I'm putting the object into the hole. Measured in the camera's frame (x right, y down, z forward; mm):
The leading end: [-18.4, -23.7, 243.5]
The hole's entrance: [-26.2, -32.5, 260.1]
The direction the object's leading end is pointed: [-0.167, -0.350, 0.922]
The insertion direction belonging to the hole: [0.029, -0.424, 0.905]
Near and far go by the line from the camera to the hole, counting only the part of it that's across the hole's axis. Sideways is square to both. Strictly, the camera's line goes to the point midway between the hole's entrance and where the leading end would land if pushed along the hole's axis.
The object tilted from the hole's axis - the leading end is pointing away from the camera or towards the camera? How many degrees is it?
away, 8°

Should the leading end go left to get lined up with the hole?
yes

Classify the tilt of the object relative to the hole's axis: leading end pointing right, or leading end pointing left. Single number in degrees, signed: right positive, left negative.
-9
